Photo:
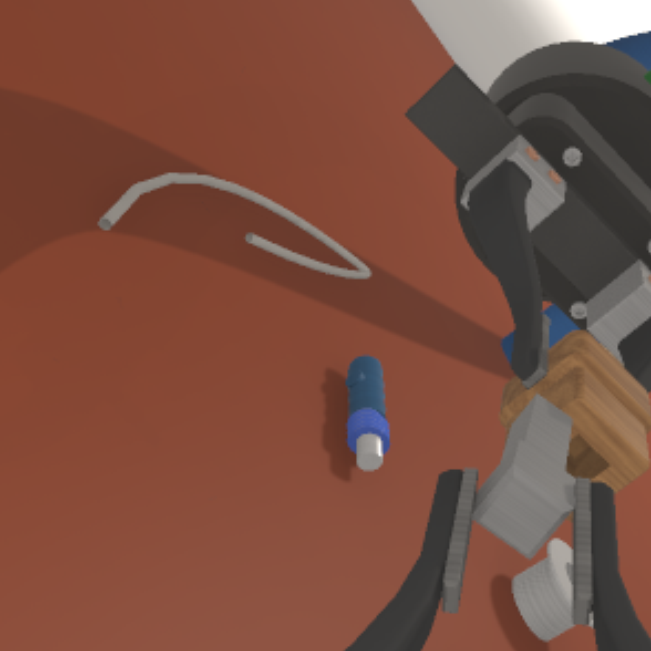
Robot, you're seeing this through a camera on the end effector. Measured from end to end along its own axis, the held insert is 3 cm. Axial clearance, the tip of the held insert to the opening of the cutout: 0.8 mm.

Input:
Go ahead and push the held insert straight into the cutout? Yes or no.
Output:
No. Swing the held insert's rear end 4° right and 8° to the far side, pivoting on its tip. Twist it 11° clockwise, as seen from its rear end. Move the held insert 5.7 mm right and 8.3 mm to the far side. Then guide it straight in.
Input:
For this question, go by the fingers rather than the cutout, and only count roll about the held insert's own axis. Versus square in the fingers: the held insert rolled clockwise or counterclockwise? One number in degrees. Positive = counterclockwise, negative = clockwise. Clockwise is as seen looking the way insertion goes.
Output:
-32
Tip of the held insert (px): (542, 421)
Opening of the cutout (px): (576, 463)
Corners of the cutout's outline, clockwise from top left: (541, 461), (578, 434), (611, 465), (574, 492)
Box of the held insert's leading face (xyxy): [511, 392, 572, 450]
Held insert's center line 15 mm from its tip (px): (532, 464)
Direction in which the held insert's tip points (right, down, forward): [0.12, -0.26, 0.96]
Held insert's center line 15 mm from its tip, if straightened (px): (539, 476)
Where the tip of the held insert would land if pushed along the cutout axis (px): (542, 418)
